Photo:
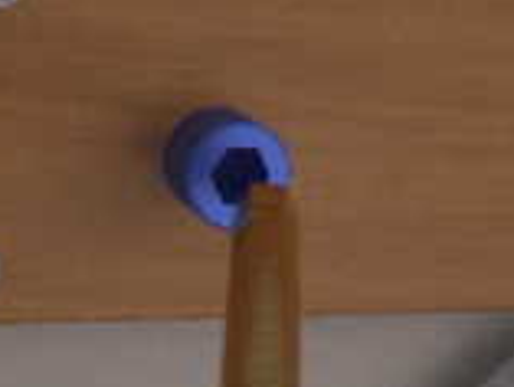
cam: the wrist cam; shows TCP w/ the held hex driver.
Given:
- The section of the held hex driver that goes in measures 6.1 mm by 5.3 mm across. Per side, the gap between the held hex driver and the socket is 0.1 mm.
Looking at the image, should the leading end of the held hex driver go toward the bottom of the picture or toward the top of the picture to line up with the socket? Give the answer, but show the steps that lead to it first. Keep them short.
Tip at (266, 210), socket at (240, 176)
Gap along the axis ≈ 8.0 mm
Pushed straight in, it lands at (238, 191)
Its miss has a component of 14.5 px toward the bottom of the picture
Scale that way ≈ 10.27 px/mm
Offset = 14.5 / 10.27 = 1.4 mm
Answer: Up
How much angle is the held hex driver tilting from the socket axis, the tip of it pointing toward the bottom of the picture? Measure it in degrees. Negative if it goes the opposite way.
-6
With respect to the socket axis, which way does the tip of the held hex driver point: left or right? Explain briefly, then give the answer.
Tip at (266, 210)
30 mm back along its center line: (261, 345)
If it were straight, that would be at (398, 297)
The difference has a component of 127.3 px left
At about 11.99 px/mm, that's 127.3 / 11.99 = 10.6 mm
Its tail end leans asin(10.6 / 30) = 21° that way, so its tip points right
Answer: Right
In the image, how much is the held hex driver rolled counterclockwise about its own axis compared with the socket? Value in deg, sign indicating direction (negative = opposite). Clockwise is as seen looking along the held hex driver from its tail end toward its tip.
4
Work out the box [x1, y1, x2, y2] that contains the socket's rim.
[211, 148, 269, 204]
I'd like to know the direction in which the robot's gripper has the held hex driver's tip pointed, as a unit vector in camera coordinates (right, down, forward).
[-0.04, -0.12, 0.99]
